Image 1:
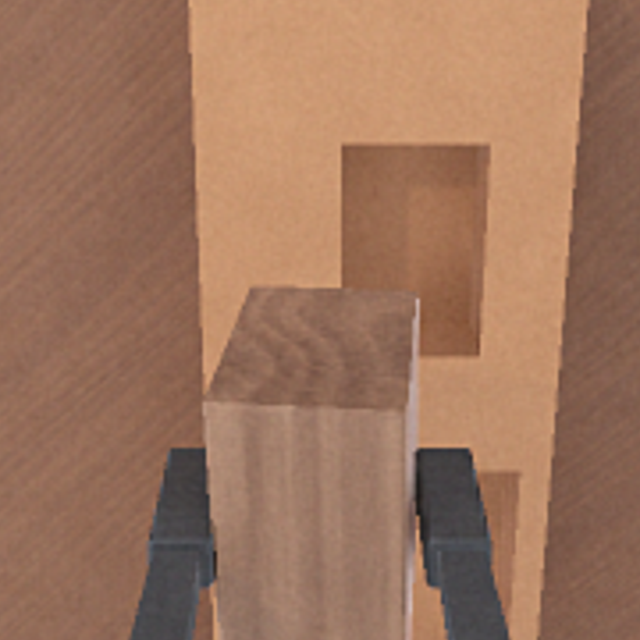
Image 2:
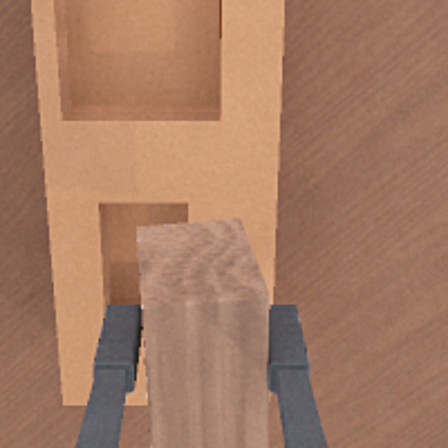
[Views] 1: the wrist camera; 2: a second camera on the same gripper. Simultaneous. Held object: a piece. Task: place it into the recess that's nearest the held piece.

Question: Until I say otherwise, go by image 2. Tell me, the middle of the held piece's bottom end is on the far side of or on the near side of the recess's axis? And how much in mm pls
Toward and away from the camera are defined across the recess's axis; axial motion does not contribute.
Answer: near side, 12 mm

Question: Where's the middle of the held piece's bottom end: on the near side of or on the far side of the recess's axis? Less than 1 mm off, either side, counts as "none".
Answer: near side

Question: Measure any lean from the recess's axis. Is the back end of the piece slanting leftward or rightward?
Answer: It slants rightward.

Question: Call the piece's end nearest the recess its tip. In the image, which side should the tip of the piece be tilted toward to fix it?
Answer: Right

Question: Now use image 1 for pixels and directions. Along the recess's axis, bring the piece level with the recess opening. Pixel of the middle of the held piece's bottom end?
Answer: (334, 309)

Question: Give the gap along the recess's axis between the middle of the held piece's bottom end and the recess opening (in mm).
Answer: 32 mm

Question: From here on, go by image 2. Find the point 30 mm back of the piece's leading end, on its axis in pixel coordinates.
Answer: (207, 379)

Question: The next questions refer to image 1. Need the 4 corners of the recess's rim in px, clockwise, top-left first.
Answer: (342, 143), (490, 143), (479, 356), (340, 356)

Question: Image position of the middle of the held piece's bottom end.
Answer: (336, 406)

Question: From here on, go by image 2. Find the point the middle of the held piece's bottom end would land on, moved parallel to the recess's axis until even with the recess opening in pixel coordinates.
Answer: (192, 232)

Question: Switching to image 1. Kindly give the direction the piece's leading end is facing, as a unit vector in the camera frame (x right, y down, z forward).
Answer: [0.12, -0.31, 0.94]

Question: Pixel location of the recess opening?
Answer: (413, 253)

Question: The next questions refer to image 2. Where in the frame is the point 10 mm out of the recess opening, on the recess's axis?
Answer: (142, 285)

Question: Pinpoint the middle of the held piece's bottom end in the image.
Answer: (191, 295)

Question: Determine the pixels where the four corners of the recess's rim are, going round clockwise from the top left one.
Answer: (98, 202), (188, 202), (189, 325), (105, 325)

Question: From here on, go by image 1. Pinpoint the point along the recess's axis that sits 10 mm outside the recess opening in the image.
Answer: (418, 278)

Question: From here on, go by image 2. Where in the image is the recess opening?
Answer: (145, 266)

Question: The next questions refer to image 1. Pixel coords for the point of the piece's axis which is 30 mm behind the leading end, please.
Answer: (310, 537)

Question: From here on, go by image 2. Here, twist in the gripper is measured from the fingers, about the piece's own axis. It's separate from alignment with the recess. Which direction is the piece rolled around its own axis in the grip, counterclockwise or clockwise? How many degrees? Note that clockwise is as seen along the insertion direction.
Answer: counterclockwise, 1.5 degrees
